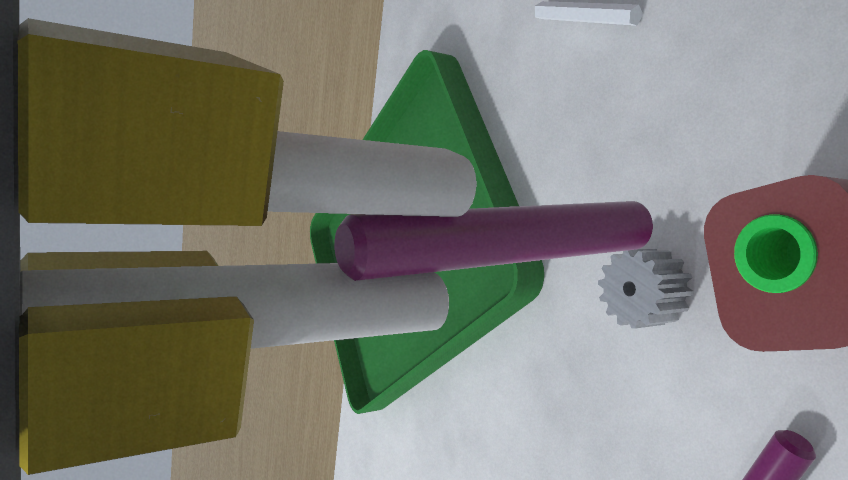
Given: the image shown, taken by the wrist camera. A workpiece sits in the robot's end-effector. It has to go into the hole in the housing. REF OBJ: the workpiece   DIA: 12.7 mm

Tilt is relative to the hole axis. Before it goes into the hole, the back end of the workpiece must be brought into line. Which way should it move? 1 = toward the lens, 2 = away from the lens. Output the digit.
1
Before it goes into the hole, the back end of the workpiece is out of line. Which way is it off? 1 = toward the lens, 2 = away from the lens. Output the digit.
2
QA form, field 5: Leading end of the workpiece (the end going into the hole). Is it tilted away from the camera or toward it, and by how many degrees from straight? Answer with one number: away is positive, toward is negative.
-2.0°
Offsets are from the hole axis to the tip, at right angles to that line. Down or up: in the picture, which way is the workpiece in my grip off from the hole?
up
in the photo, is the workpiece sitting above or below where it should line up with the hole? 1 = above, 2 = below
1
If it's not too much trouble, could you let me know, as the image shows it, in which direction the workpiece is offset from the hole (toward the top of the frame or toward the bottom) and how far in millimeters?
Toward the top of the frame, 8 mm
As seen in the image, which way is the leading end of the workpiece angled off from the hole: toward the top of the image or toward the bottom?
top
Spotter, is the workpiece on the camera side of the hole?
No
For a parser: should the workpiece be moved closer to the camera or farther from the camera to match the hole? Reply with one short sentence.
It should be moved closer to the camera.
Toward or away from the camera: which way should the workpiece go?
Toward the camera
